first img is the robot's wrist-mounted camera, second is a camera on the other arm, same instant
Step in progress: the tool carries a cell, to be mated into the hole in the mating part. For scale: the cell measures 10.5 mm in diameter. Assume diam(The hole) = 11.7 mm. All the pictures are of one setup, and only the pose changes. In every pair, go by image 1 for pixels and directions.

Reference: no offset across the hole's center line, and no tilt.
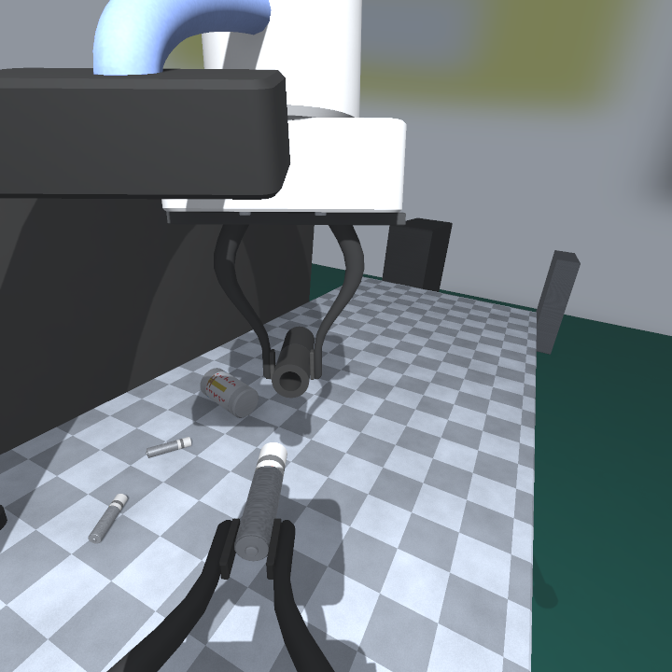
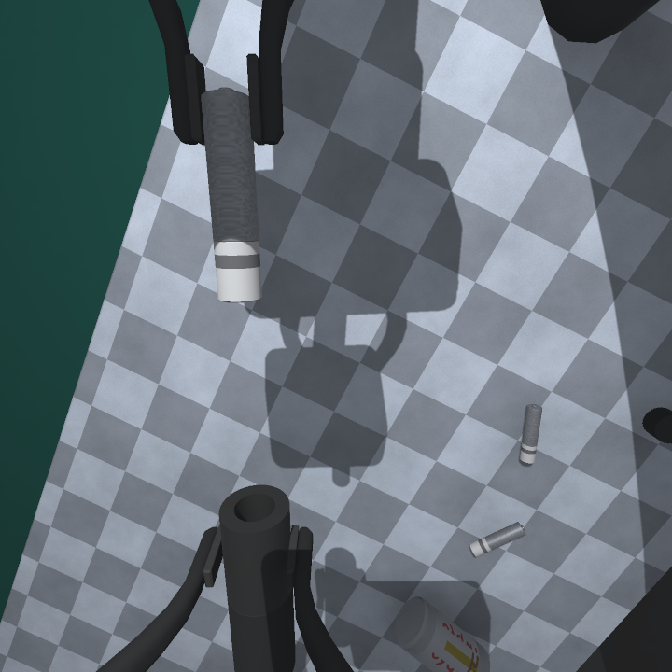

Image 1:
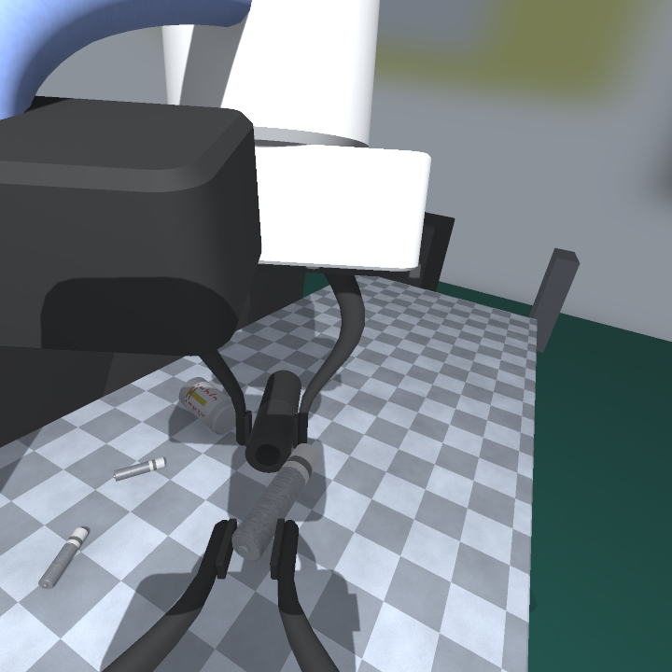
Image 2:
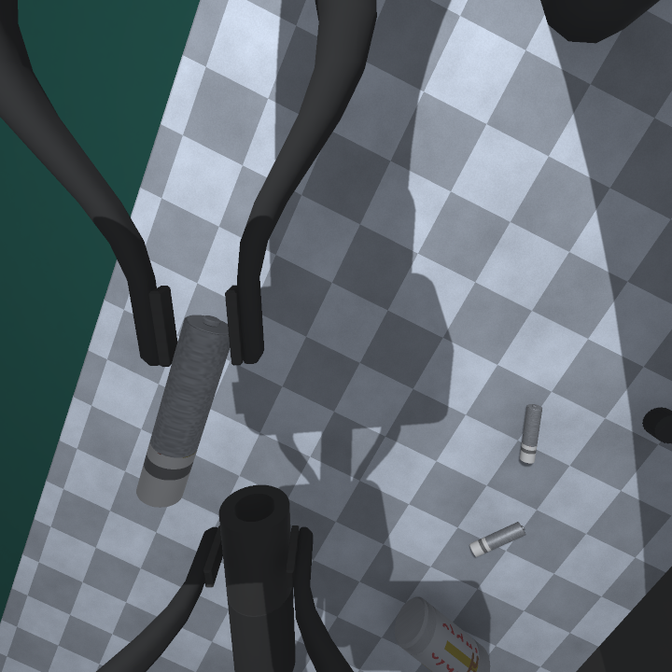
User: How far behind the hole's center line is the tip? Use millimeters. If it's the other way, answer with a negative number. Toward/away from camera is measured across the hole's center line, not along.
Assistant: -18.2
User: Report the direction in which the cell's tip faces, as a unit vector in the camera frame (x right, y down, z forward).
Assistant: [0.35, -0.36, 0.86]

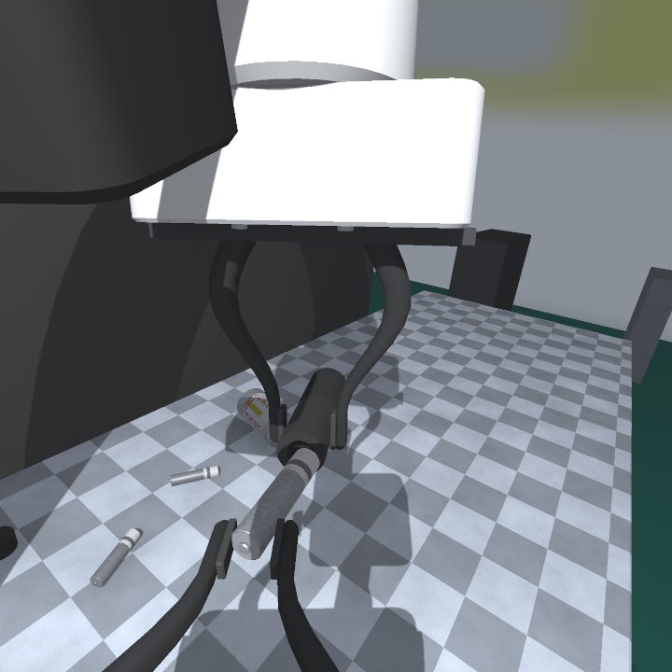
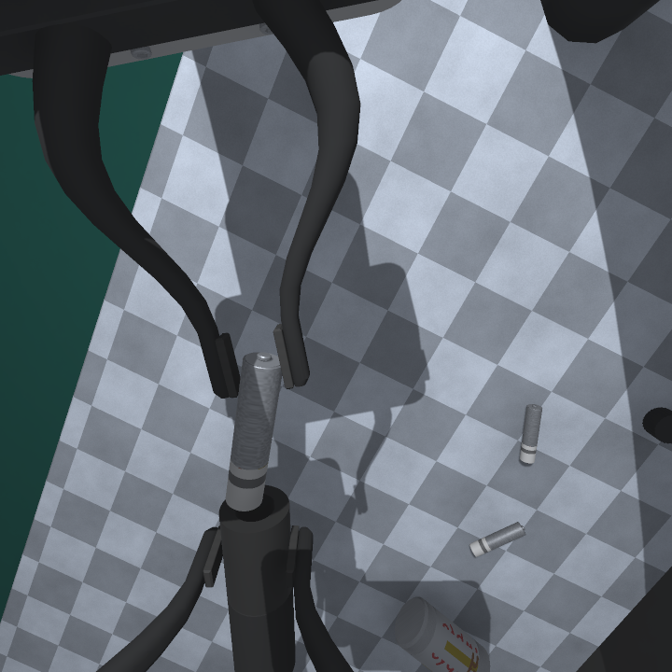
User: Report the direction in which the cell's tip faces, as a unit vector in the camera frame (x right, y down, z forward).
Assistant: [0.34, -0.29, 0.89]

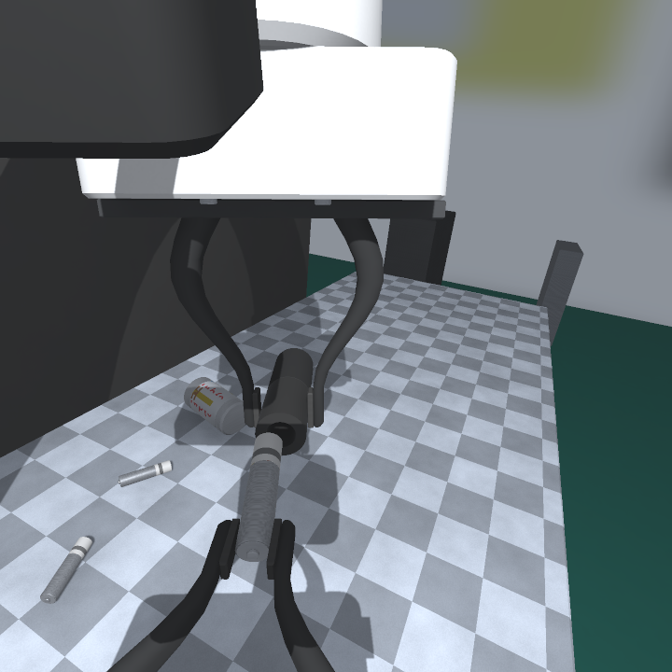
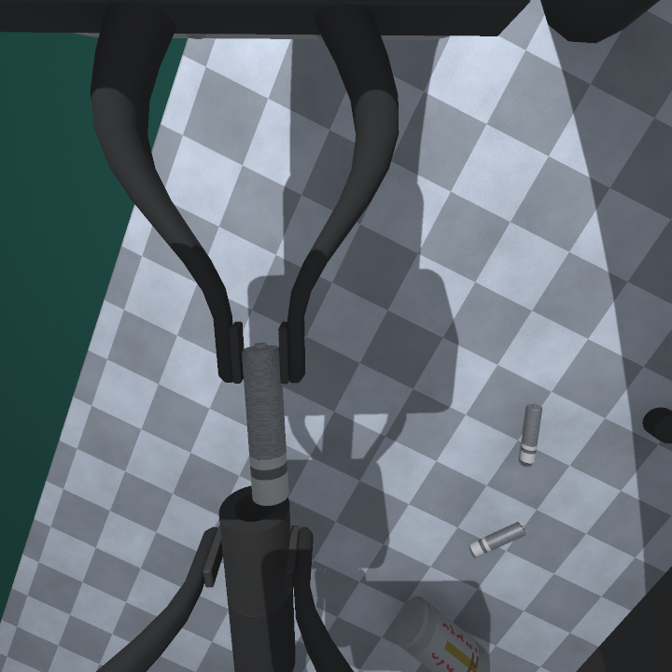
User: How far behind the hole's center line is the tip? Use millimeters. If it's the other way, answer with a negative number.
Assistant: 2.9
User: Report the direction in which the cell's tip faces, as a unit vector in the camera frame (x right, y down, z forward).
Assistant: [-0.04, -0.49, 0.87]

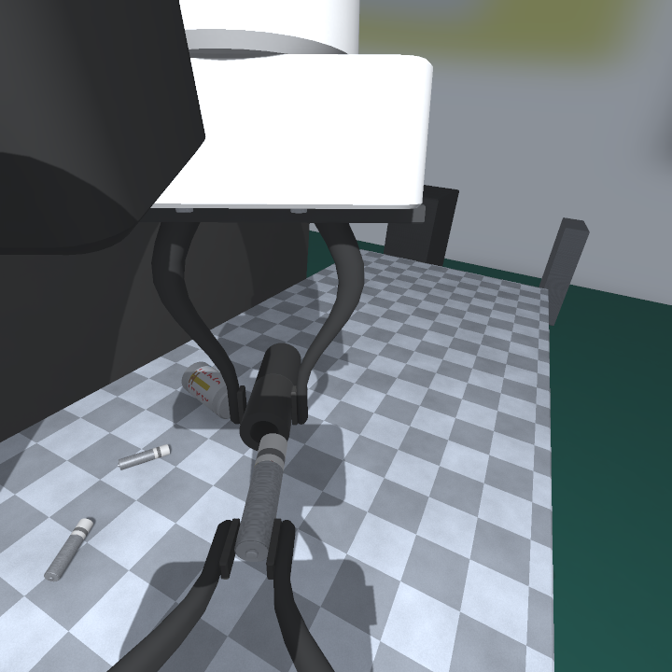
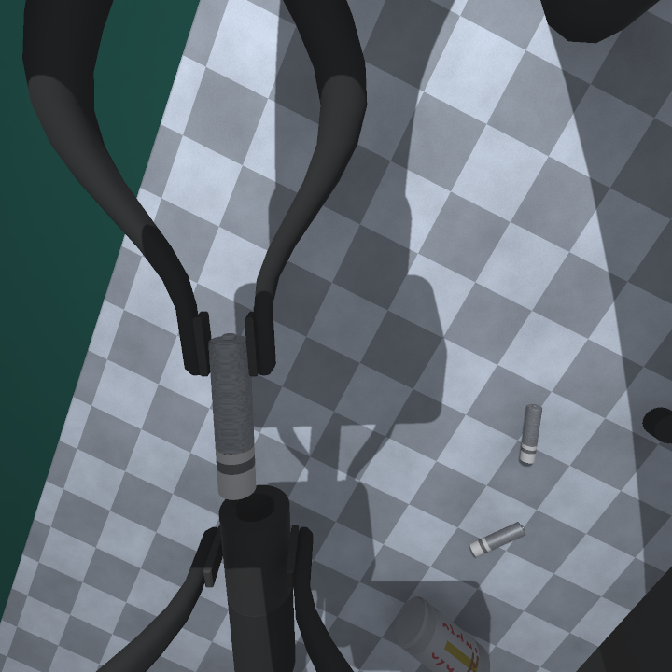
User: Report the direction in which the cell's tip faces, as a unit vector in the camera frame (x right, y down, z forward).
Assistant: [0.01, -0.48, 0.88]
